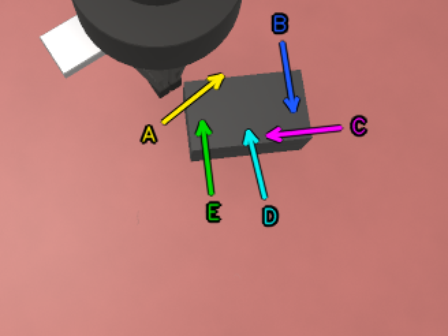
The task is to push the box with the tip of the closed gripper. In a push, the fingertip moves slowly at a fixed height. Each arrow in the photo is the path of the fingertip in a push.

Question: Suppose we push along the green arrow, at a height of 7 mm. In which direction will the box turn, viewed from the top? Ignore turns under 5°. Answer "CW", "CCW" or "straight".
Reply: CW
